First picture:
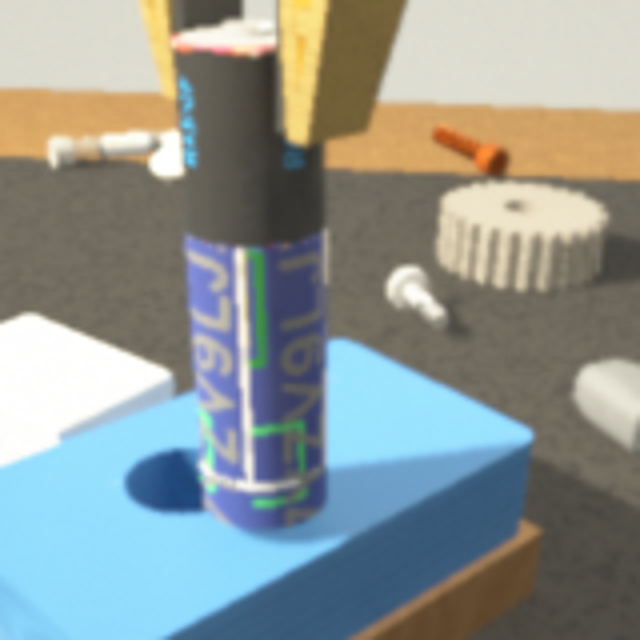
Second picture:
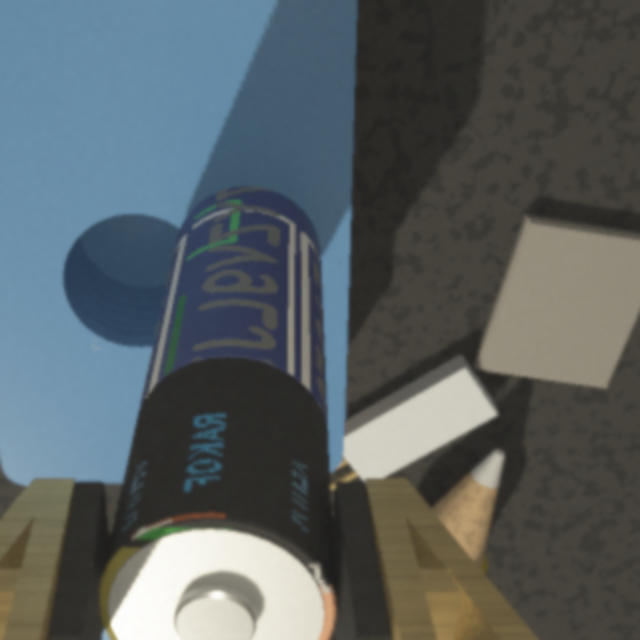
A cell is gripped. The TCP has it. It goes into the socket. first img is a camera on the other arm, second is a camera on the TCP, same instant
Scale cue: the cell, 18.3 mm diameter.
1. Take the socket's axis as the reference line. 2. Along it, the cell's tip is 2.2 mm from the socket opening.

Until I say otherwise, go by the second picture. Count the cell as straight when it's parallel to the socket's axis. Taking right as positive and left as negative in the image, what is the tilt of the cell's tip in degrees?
3.3°
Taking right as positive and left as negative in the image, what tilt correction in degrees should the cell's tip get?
-3.3°
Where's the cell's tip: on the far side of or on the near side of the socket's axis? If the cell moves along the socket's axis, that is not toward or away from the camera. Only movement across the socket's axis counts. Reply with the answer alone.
near side
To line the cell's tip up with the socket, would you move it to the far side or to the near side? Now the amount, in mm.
6 mm to the far side
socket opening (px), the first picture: [185, 479]
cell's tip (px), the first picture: [266, 498]
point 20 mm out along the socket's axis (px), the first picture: [180, 364]
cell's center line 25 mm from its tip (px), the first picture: [260, 342]
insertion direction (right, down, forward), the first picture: [-0.03, 0.87, 0.48]
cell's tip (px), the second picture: [247, 255]
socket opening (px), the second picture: [136, 283]
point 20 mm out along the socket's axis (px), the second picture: [125, 360]
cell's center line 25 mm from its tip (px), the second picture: [239, 354]
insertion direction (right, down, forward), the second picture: [0.00, -0.59, 0.81]
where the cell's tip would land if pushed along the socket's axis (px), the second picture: [247, 248]
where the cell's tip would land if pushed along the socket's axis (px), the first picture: [266, 510]
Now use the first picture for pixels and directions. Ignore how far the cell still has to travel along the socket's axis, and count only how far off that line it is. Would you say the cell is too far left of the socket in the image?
No
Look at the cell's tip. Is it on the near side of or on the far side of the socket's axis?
near side
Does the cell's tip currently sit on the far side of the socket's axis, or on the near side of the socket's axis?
near side
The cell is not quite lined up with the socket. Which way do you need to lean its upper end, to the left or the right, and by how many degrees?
To the right, 1.8°
